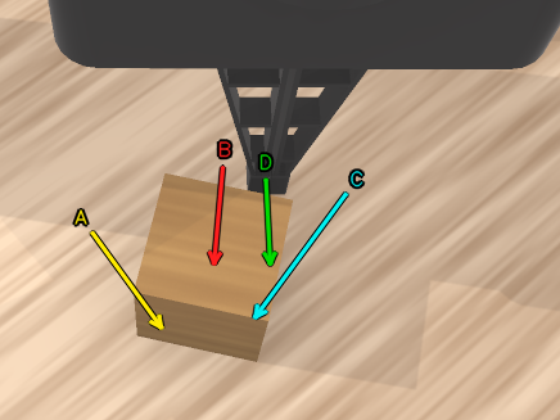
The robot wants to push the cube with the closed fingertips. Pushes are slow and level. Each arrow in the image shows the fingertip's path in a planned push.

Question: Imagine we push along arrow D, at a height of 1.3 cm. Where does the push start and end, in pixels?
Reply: From (265, 179) to (270, 263)

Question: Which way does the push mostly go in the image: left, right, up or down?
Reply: down

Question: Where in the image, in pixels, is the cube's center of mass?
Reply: (212, 270)

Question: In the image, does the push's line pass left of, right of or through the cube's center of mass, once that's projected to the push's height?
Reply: Right of it

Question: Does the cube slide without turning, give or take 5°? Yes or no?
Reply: No
